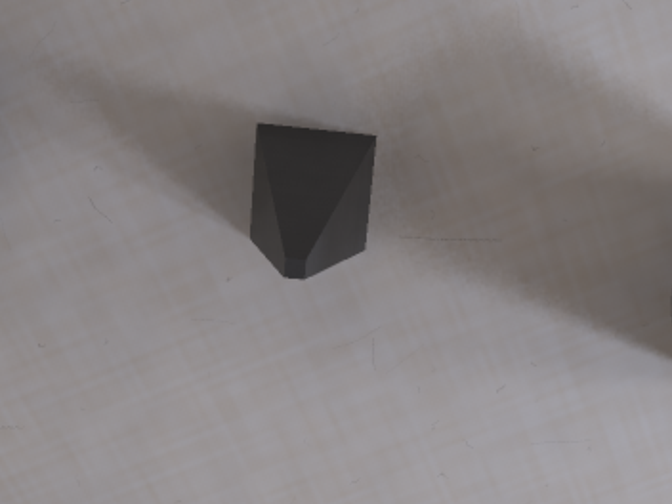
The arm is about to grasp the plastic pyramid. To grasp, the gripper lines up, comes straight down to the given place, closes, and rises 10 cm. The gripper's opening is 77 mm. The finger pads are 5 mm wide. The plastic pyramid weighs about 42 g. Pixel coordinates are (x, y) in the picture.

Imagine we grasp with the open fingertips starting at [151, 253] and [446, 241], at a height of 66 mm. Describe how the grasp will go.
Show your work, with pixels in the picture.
Way in: clear.
The fingers overlap it by 20 mm from their tips.
Width at the pads: 13 mm
Once gripped, the pads press on it about 15° from head-on.
Weight: about 42 g
Center of mass: [308, 207], 0 mm horizontally from the middle of where it's gripped
The pads can hold that.
Answer: It's held firmly, and lifts cleanly.
